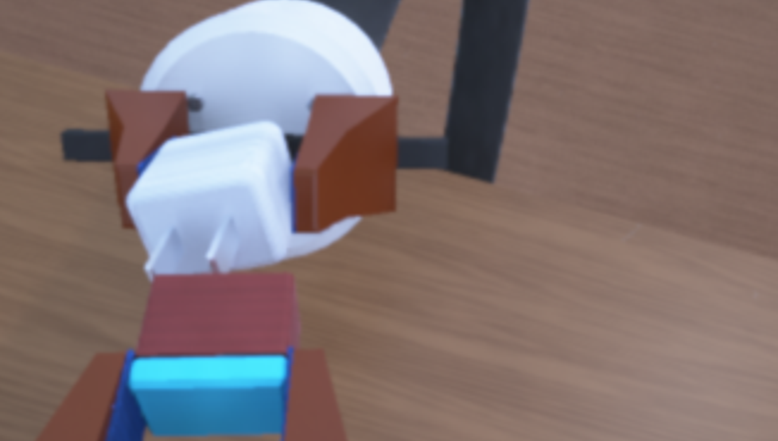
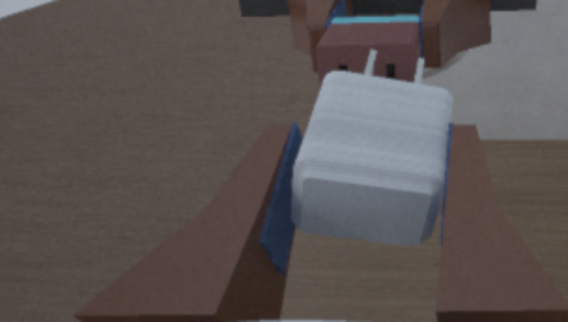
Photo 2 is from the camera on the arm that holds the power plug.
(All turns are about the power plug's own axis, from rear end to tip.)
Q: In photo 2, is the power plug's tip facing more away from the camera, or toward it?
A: Away
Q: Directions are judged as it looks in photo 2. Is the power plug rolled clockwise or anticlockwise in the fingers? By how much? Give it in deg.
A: Clockwise, 13.2°
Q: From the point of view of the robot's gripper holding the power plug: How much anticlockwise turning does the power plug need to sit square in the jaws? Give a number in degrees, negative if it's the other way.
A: 13.2
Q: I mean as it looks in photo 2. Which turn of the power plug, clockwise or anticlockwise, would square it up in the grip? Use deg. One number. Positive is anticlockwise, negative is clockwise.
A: 13.2
